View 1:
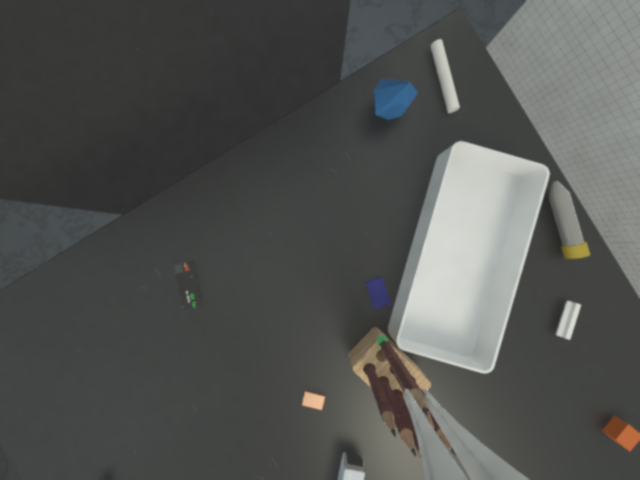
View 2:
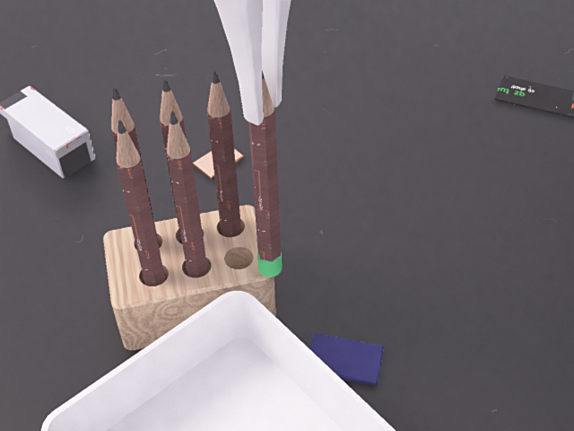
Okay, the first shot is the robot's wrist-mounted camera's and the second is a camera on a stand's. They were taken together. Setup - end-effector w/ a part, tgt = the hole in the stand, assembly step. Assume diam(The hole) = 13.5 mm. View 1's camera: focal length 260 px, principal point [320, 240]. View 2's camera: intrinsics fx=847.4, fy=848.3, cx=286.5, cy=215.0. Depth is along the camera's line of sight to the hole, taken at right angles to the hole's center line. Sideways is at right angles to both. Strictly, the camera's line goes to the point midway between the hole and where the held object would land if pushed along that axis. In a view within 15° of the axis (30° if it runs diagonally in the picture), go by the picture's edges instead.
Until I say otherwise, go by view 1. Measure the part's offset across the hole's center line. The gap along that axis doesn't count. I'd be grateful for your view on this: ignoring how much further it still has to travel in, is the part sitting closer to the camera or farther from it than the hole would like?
closer
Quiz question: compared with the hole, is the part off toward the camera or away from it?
Toward it
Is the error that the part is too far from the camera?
No
